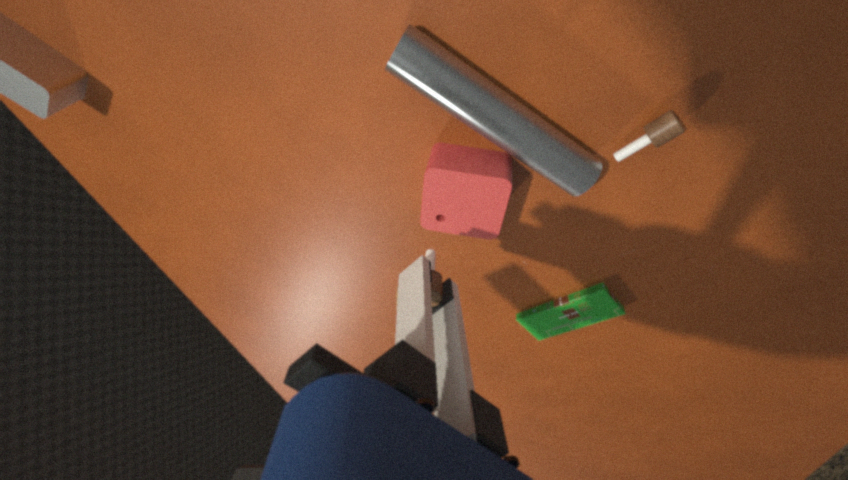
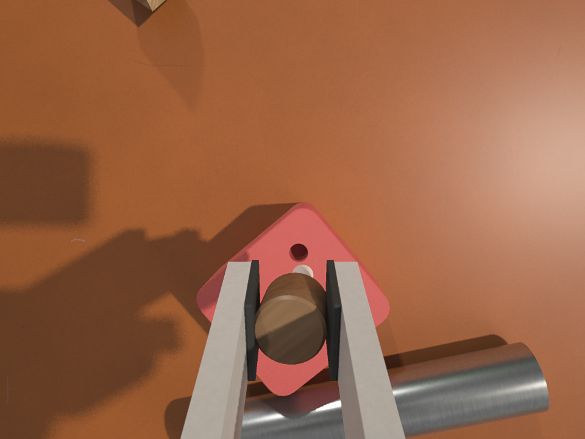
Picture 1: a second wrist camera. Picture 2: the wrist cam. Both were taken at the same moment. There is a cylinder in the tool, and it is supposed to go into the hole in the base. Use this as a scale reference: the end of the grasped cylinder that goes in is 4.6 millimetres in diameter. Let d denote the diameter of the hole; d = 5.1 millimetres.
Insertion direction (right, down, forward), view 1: [0.16, -0.68, 0.72]
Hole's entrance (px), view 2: [298, 252]
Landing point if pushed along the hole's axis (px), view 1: [438, 216]
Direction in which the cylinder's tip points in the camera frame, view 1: [0.05, -0.67, 0.74]
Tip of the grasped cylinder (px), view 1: [430, 252]
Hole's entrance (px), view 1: [440, 218]
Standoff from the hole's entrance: 27.2 mm
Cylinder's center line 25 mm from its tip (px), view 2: [291, 323]
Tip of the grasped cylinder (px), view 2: [302, 274]
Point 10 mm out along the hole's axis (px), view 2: [297, 259]
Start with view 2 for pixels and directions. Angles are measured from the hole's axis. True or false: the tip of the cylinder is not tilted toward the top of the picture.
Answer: False
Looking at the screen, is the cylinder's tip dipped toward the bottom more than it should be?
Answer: No
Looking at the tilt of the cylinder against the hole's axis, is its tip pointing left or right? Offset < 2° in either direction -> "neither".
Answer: Right
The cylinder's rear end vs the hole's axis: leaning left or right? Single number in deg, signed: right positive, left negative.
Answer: -3.5
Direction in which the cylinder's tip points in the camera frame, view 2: [0.10, -0.20, 0.98]
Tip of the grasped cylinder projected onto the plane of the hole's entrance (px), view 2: [304, 252]
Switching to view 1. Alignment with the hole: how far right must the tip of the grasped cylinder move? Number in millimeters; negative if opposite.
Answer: 1.3
